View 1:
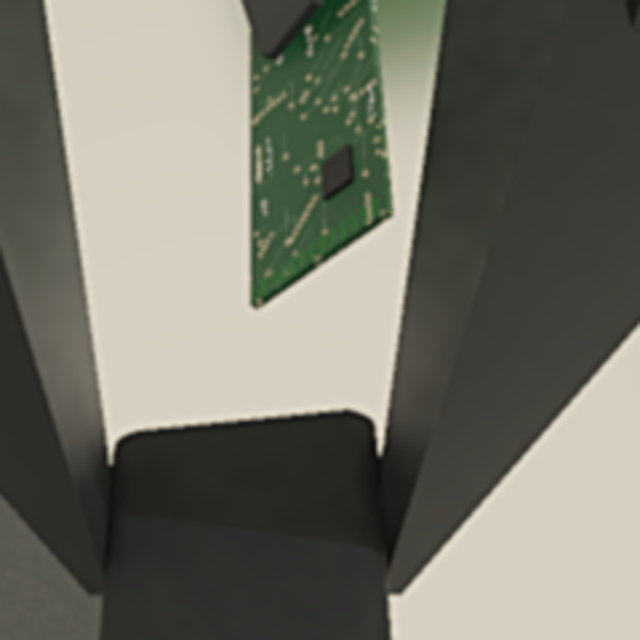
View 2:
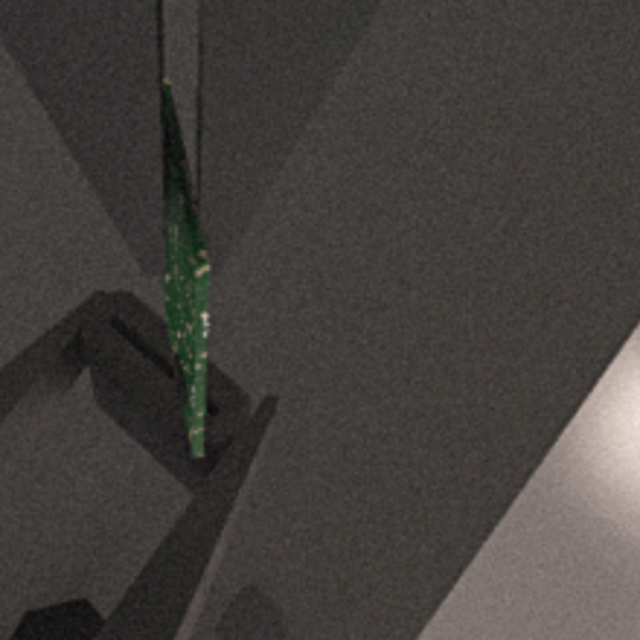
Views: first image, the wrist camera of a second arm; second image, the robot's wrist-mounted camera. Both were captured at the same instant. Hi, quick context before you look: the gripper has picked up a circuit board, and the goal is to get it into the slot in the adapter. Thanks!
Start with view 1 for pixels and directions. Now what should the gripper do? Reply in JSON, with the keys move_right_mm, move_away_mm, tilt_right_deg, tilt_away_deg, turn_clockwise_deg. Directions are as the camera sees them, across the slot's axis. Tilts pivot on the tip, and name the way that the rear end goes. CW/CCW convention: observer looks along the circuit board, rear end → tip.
{"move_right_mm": -10.8, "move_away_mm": 8.5, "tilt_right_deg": 0, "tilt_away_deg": 0, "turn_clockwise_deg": -36}

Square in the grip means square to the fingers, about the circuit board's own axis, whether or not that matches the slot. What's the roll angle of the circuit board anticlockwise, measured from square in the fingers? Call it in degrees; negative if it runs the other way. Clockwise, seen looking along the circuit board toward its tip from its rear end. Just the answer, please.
+9.9

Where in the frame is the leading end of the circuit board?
(318, 264)

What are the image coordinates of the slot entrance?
(246, 436)

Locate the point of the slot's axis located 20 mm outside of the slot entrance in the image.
(246, 327)

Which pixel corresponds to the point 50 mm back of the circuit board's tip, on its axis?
(309, 45)

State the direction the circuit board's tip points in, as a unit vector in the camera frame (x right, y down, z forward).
[0.00, 0.85, -0.52]

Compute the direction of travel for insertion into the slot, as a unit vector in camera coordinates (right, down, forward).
[0.00, 0.85, -0.52]

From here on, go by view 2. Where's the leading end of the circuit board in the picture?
(182, 380)

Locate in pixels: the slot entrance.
(163, 364)

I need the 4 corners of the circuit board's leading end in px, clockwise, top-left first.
(164, 308), (173, 307), (202, 456), (193, 458)

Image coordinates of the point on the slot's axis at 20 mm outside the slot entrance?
(161, 318)

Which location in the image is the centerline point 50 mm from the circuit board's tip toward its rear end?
(182, 233)

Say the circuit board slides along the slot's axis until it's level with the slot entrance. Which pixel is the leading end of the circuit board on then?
(183, 431)

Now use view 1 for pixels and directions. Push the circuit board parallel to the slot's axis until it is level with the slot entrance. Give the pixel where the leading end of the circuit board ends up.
(324, 397)
